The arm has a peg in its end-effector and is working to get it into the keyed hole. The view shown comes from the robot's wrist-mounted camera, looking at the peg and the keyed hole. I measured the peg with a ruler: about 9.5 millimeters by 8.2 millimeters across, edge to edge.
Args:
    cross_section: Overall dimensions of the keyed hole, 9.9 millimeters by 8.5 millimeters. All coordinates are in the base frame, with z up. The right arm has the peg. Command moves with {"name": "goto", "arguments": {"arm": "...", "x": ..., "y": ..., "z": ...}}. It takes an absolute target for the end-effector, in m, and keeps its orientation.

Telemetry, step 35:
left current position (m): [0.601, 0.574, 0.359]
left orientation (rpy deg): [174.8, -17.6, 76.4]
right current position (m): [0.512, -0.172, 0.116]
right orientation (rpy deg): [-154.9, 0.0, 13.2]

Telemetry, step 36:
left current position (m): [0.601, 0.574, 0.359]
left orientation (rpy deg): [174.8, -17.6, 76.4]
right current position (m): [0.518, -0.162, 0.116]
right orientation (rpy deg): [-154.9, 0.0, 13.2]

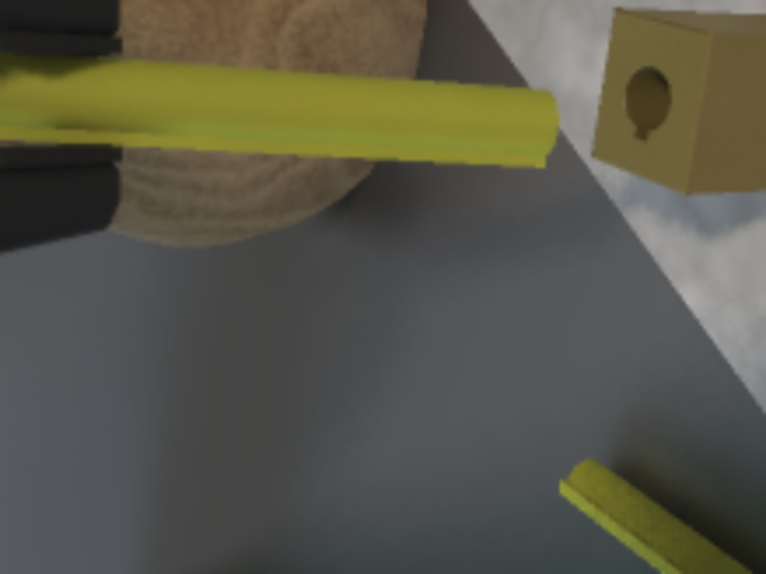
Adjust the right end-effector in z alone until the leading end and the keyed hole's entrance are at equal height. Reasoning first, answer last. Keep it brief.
Now at [0.518, -0.162, 0.116]
Move by [0.000, 0.000, -0.020]
x: 0.518 + 0.000 = 0.518
y: -0.162 + 0.000 = -0.162
z: 0.116 - 0.020 = 0.096
Final answer: {"name": "goto", "arguments": {"arm": "right", "x": 0.518, "y": -0.162, "z": 0.096}}
